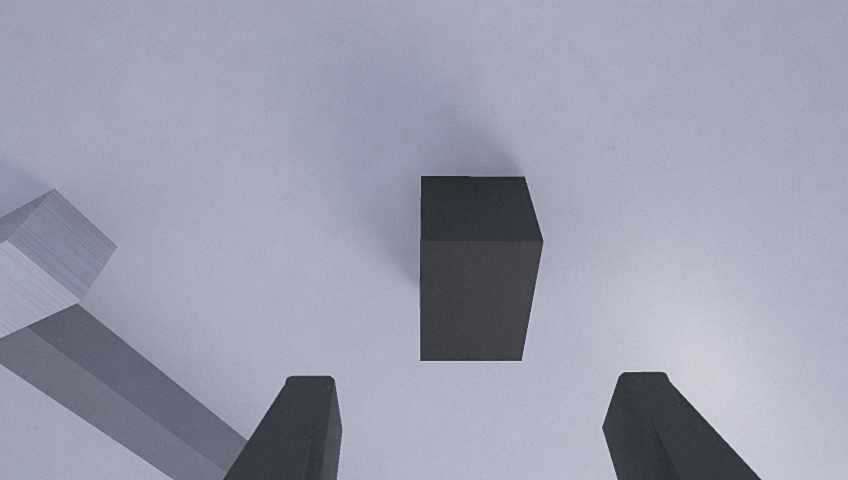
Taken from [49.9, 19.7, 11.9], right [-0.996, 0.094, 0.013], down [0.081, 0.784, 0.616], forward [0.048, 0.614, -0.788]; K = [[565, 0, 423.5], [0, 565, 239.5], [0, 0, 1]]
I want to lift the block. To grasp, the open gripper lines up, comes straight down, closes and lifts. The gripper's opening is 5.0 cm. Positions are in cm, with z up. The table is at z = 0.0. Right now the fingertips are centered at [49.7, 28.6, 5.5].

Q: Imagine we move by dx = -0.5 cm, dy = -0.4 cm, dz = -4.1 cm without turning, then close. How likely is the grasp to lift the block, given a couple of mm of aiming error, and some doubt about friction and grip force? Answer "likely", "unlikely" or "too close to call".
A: likely
